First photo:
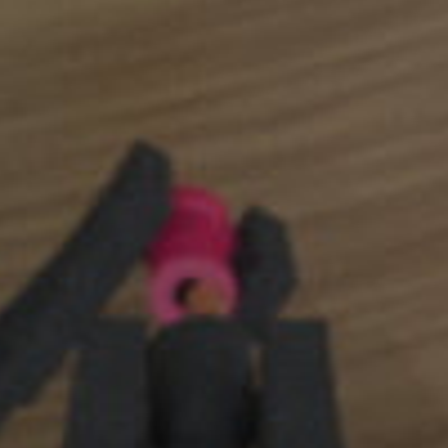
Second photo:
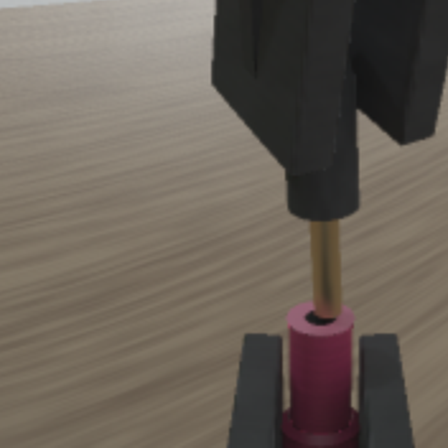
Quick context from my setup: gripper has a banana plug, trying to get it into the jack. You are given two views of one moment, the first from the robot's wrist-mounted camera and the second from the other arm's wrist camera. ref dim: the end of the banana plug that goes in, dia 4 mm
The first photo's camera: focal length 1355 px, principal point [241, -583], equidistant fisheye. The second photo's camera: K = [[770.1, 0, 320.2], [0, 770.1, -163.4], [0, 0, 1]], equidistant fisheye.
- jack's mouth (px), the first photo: [192, 294]
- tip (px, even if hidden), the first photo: [204, 295]
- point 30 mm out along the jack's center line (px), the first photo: [205, 402]
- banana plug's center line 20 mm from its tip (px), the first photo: [203, 362]
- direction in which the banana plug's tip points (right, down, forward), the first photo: [-0.02, 0.29, 0.96]
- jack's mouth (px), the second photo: [320, 317]
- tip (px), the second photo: [328, 313]
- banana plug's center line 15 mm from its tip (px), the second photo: [324, 224]
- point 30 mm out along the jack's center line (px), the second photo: [320, 124]
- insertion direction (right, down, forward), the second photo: [0.00, 1.00, -0.05]
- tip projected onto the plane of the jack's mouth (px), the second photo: [328, 315]
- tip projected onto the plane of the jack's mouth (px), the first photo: [204, 294]
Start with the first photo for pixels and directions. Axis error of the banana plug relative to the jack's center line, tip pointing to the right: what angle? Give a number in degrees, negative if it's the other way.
3
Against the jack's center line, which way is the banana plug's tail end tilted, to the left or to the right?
left
